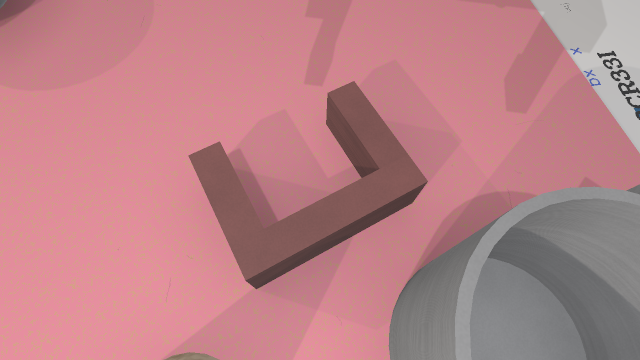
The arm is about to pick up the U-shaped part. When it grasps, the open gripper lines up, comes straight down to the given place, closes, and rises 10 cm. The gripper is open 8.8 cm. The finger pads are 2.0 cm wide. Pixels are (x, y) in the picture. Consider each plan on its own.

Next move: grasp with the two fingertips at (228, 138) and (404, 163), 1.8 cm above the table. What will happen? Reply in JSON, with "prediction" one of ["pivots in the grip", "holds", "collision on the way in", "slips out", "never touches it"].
{"prediction": "collision on the way in"}

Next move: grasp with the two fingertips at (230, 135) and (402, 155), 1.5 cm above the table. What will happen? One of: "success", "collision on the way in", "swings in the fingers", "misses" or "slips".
collision on the way in

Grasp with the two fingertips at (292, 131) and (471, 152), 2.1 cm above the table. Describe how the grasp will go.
It's held firmly, and lifts cleanly.

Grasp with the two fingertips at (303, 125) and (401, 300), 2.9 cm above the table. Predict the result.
A finger hits the mug on the way in.
